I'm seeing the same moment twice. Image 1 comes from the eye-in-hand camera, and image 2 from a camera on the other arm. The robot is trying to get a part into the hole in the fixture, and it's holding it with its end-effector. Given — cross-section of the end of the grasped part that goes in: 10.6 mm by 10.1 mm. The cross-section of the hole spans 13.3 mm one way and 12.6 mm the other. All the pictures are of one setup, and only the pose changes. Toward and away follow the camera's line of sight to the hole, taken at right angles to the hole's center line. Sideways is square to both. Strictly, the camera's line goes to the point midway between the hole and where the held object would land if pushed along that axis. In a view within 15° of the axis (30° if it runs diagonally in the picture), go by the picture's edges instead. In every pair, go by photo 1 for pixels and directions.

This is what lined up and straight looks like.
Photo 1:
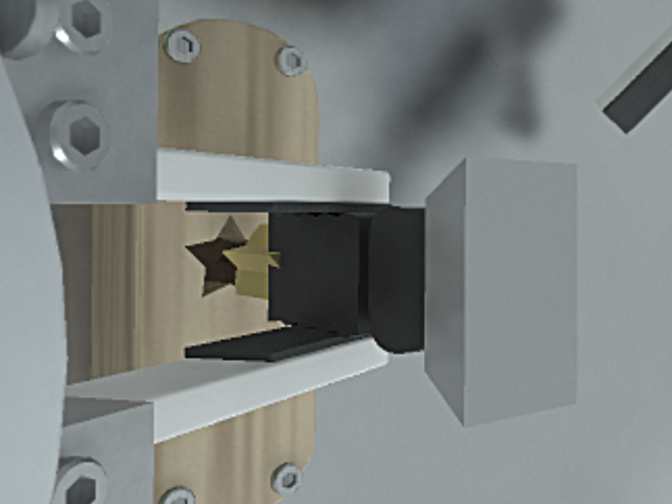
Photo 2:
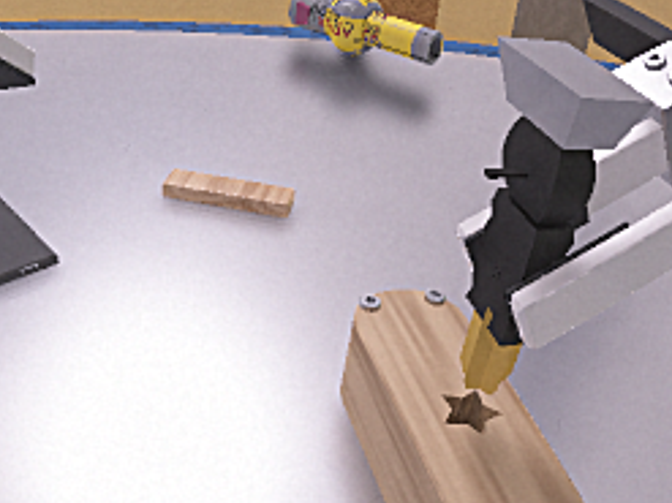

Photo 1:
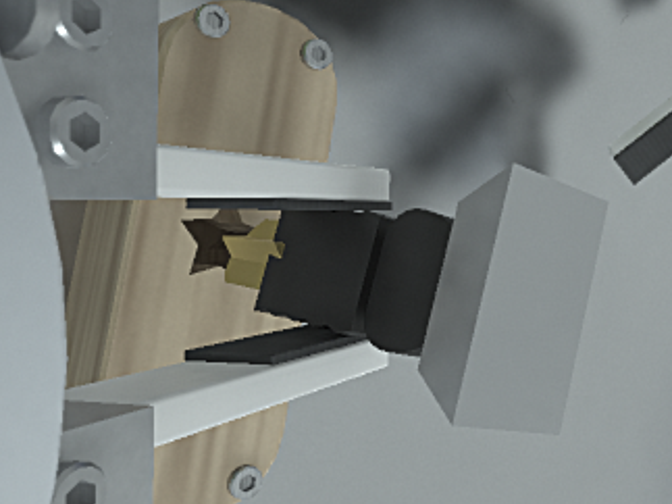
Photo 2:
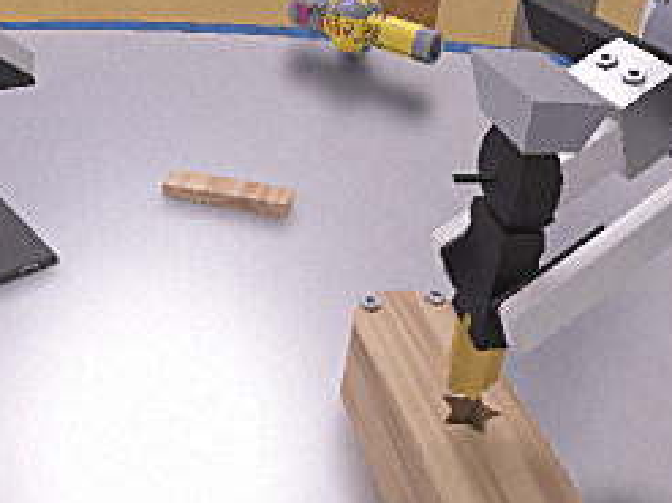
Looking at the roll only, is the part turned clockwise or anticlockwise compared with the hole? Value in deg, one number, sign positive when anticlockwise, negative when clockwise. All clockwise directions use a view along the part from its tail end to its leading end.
-5

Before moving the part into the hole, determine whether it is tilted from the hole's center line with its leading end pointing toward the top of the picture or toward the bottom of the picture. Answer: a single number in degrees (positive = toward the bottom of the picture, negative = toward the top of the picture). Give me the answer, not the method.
-2

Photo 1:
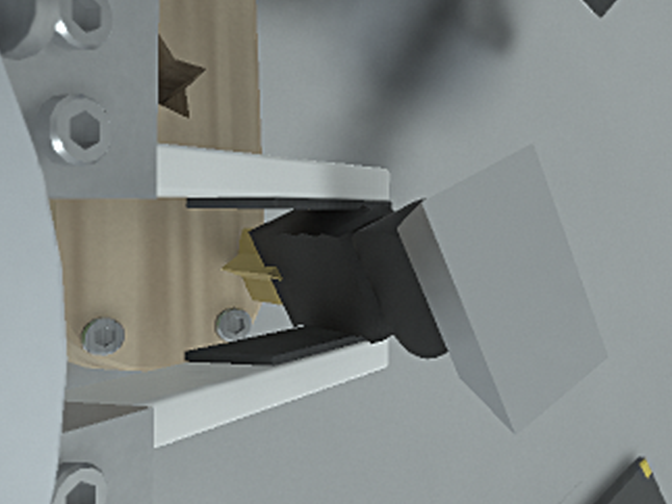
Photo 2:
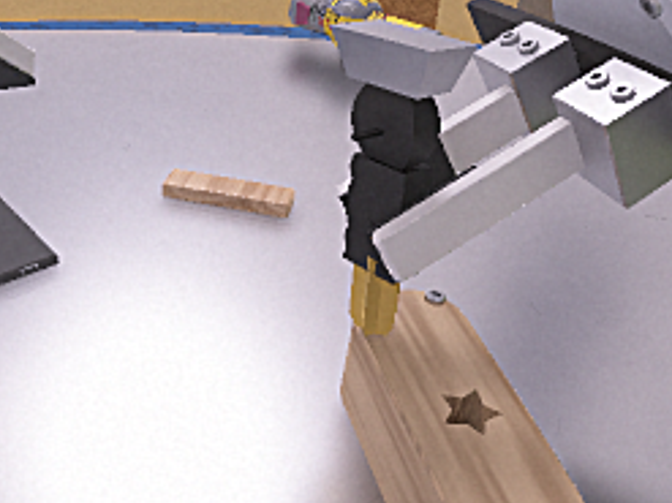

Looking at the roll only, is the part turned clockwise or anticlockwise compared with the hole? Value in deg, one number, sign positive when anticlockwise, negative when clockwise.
+26

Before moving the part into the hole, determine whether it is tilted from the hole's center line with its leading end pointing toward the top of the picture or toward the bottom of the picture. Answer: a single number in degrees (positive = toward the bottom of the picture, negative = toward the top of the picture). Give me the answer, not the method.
-6

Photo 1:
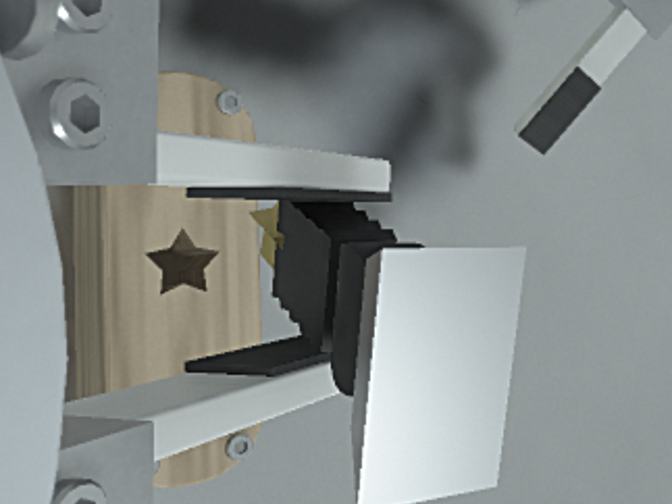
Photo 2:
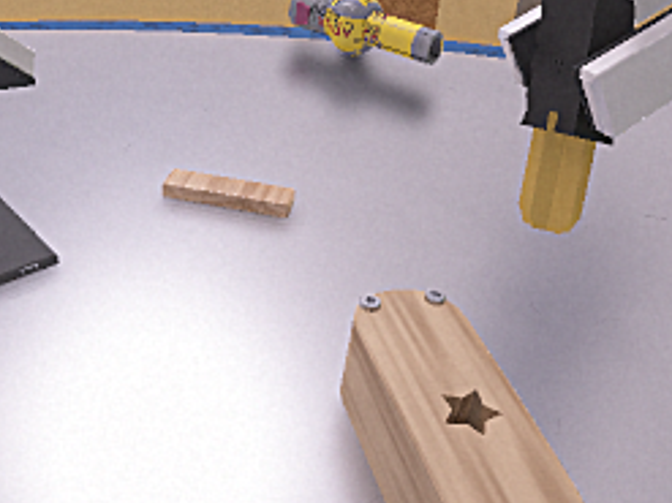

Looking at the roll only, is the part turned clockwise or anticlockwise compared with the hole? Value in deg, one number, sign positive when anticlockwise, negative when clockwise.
0

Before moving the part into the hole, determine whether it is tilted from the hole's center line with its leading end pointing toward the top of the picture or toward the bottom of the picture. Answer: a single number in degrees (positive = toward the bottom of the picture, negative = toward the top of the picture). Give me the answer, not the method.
-16

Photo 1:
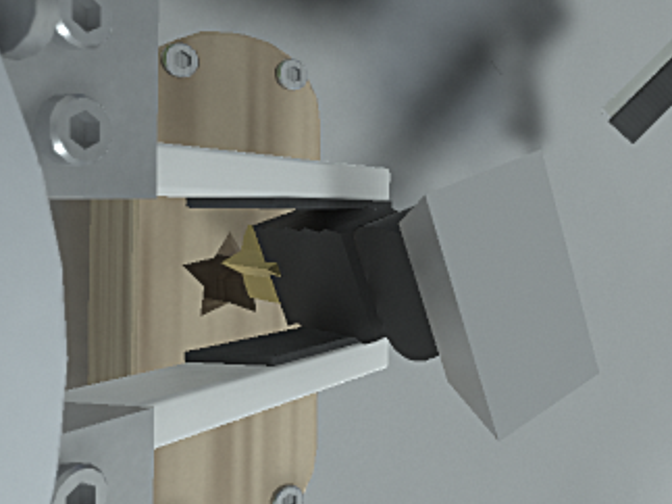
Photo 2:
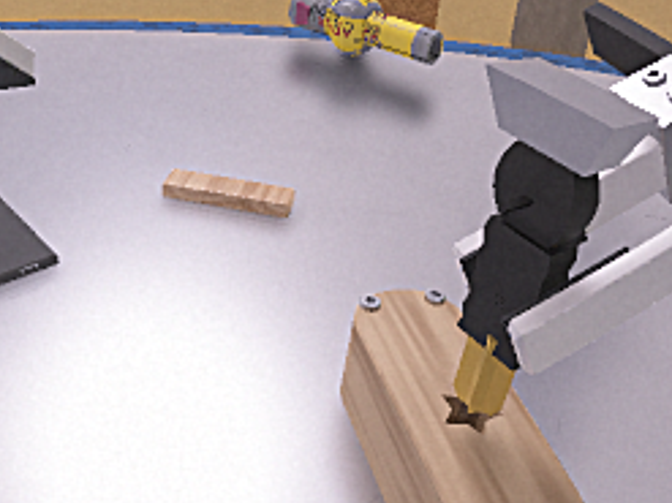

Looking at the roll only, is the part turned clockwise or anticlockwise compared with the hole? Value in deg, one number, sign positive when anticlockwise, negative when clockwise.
+20

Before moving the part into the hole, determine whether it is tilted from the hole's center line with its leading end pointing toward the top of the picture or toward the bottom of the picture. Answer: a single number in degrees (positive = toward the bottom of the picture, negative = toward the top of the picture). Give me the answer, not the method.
-1
